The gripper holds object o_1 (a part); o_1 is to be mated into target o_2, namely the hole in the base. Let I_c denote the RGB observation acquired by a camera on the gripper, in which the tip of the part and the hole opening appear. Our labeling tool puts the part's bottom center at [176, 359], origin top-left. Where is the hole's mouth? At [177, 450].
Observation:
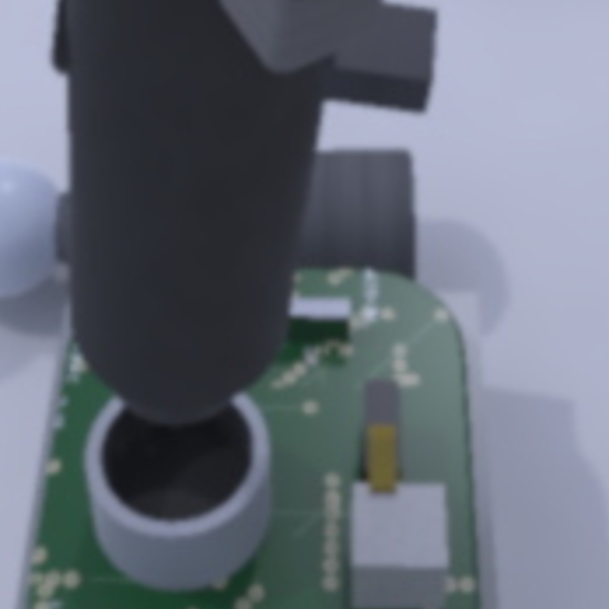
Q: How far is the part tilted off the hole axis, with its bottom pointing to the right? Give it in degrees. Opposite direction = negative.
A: -5.0
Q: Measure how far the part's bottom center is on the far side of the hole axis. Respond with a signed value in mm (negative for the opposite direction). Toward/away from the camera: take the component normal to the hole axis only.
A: -1.5
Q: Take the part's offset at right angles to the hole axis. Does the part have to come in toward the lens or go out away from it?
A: out
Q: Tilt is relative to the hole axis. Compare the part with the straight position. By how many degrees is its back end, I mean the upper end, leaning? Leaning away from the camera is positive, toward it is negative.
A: -6.5°
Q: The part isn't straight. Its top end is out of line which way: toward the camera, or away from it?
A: toward
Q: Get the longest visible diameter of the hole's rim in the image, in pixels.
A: 156
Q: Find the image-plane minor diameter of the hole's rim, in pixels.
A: 137
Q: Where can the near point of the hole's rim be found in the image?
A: [184, 521]
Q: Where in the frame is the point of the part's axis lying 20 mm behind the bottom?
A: [186, 224]
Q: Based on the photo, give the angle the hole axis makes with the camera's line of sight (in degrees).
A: 32.4
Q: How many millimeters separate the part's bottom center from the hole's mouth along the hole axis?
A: 15.6 mm
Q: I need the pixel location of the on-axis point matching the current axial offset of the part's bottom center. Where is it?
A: [166, 345]
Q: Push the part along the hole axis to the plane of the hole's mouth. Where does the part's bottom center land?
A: [186, 464]
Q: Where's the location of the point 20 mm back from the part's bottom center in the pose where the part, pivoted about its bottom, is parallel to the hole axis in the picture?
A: [160, 201]
